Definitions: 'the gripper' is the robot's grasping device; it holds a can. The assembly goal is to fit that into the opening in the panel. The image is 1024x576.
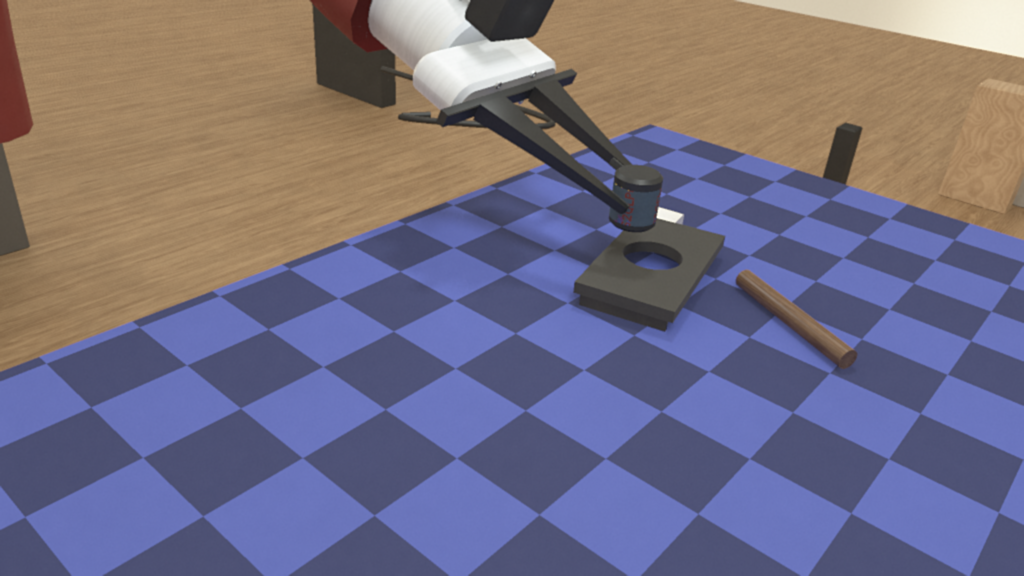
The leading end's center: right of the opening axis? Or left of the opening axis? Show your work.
Leading end at (631, 223), opening at (652, 255)
Gap along the axis ≈ 18.7 mm
Pushed straight in, it lands at (627, 252)
Its miss has a component of 25.5 px left
Scale that way ≈ 1.74 px/mm
Offset = 25.5 / 1.74 = 14.7 mm
Answer: left

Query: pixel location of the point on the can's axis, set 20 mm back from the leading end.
(636, 191)

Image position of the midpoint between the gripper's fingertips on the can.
(640, 202)

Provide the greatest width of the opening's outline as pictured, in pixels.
61

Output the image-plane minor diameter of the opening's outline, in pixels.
27

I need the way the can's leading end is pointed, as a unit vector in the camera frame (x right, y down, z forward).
[-0.06, 0.86, 0.50]

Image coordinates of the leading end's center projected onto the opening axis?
(657, 226)
